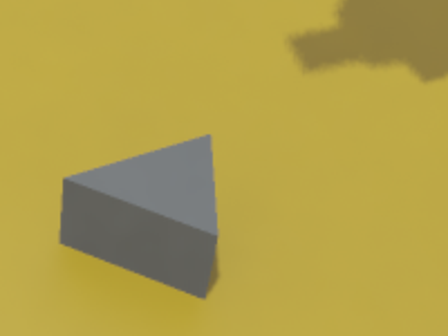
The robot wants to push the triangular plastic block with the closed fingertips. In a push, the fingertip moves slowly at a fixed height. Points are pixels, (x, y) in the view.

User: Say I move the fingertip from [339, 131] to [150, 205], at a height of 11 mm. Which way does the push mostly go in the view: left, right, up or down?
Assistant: left

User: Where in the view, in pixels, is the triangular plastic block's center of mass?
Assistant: [158, 215]

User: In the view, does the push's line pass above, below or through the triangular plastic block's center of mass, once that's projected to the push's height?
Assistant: Above it

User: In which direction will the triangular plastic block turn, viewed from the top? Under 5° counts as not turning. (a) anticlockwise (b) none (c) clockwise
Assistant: a
